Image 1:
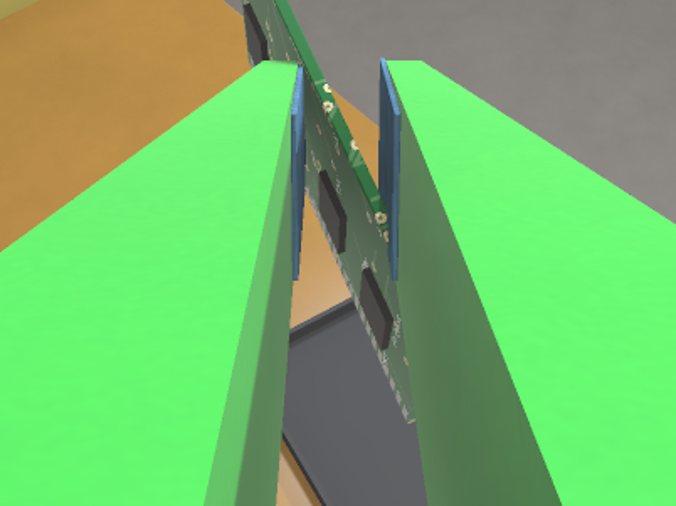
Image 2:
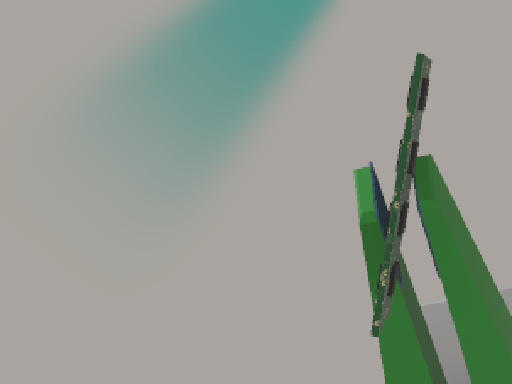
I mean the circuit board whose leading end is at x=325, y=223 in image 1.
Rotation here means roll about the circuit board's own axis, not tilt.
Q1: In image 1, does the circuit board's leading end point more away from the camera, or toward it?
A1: Away
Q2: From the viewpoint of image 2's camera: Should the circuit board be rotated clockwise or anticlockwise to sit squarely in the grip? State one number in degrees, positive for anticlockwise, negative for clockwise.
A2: +22.1
